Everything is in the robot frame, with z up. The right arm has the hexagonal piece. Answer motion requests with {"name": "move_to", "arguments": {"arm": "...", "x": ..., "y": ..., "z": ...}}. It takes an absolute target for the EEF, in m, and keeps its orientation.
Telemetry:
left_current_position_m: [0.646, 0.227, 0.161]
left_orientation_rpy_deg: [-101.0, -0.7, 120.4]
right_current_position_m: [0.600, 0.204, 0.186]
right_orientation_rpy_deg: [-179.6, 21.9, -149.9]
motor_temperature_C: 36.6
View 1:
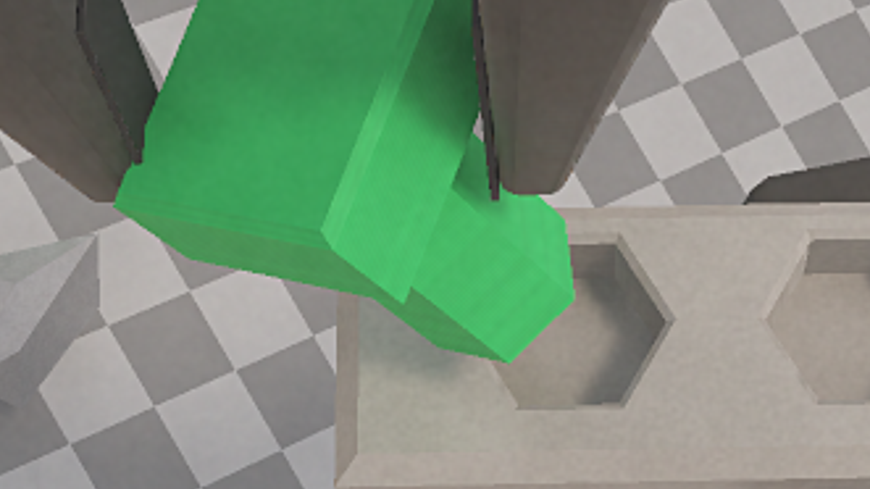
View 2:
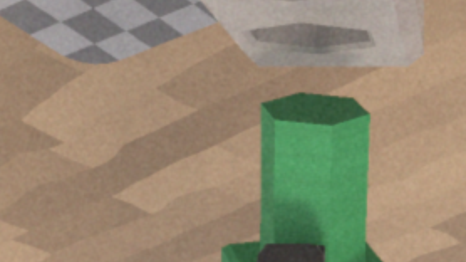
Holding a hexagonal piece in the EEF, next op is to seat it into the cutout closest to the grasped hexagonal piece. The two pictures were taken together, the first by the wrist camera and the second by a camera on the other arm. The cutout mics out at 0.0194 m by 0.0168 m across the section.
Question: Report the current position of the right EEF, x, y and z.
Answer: [0.600, 0.204, 0.186]

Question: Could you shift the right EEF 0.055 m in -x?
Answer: {"name": "move_to", "arguments": {"arm": "right", "x": 0.545, "y": 0.204, "z": 0.186}}

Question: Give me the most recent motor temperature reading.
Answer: 36.6 C
